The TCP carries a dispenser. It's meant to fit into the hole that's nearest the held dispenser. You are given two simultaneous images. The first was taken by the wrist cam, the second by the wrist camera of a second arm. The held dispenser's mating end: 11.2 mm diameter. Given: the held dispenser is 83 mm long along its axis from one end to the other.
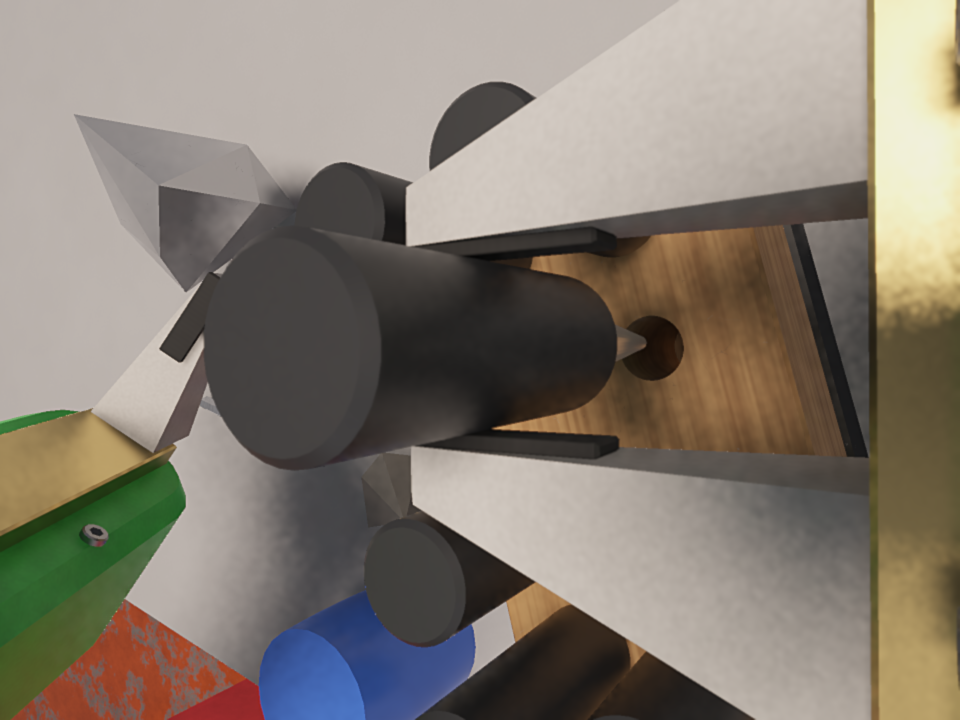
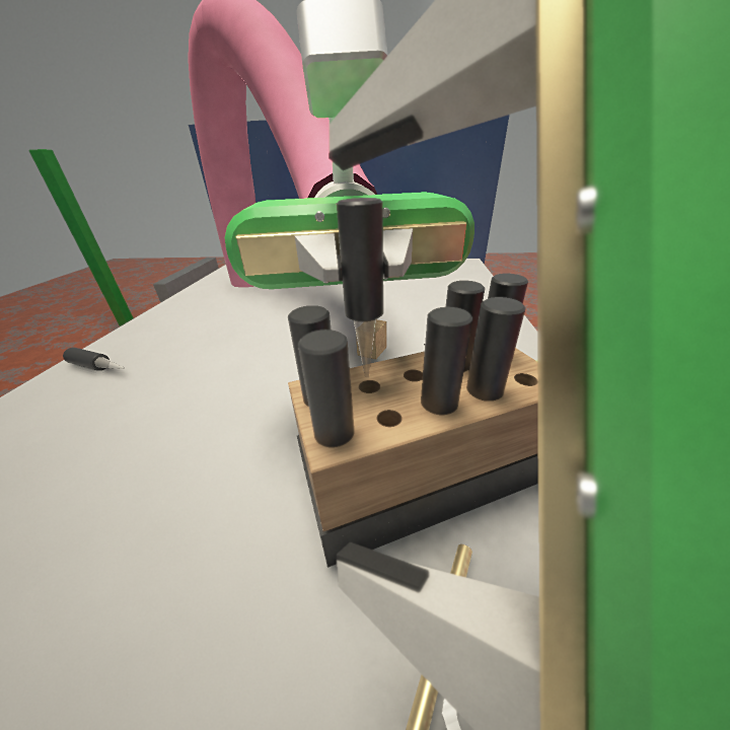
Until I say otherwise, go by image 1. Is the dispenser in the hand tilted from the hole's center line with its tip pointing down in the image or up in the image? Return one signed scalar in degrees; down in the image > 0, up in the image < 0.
0
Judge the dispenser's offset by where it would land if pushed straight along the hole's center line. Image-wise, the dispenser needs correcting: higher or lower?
Lower
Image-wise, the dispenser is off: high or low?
High
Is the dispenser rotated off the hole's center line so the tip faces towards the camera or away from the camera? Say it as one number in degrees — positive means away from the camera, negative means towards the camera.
1
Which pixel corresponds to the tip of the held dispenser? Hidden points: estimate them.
(640, 342)
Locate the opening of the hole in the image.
(651, 348)
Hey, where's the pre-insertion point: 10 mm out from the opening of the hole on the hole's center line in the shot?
(632, 349)
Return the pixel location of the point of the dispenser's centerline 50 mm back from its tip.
(497, 345)
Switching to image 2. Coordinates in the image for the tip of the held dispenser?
(367, 376)
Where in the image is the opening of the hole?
(369, 386)
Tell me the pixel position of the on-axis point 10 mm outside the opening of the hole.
(368, 371)
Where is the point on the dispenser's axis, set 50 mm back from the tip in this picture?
(363, 283)
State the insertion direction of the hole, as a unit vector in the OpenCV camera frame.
[0.04, 0.84, 0.55]
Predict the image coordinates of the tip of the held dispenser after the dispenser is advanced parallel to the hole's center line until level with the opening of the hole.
(367, 386)
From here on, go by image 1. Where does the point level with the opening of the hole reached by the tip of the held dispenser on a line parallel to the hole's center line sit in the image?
(651, 342)
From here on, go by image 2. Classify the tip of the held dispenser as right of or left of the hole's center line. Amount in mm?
Left, 1 mm
